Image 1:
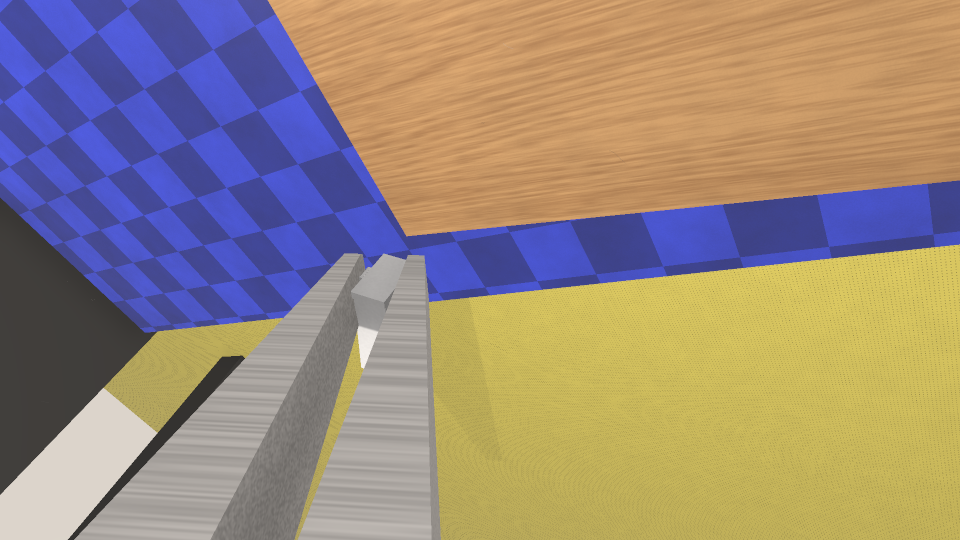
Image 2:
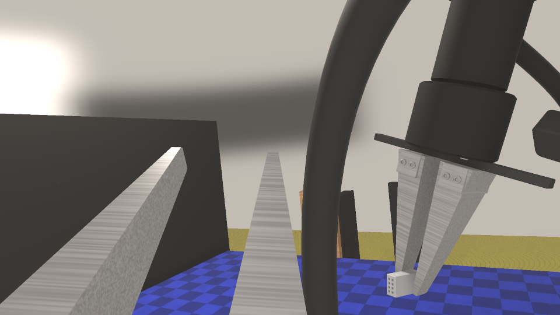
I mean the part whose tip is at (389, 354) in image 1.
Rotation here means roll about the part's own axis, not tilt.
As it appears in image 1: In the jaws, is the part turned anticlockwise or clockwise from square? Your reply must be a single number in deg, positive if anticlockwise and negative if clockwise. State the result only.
-17

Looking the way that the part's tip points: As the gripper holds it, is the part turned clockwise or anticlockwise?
clockwise
